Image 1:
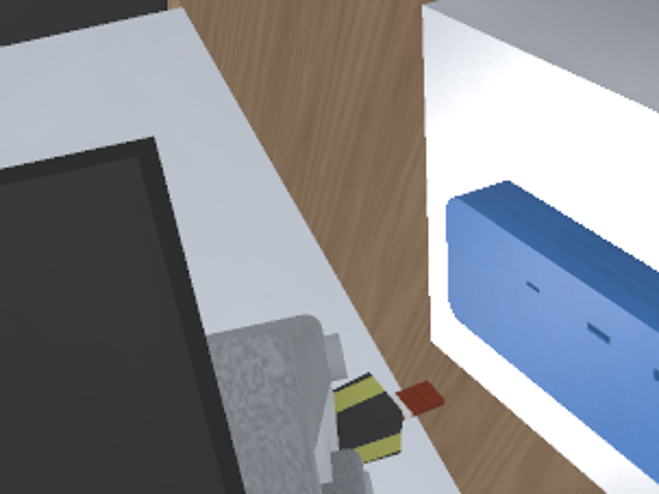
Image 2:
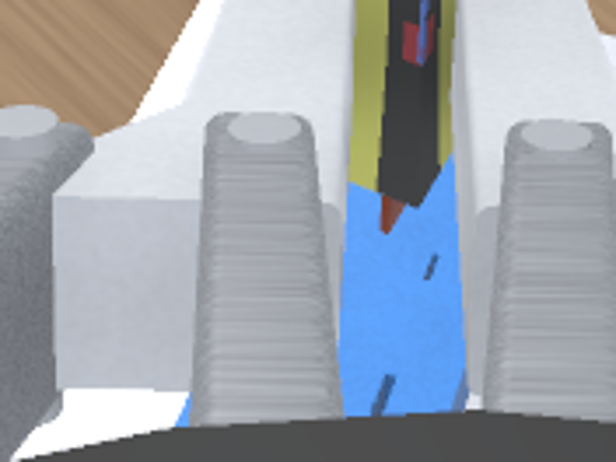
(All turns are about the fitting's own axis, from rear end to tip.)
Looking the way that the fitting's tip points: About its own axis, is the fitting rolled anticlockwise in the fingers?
no
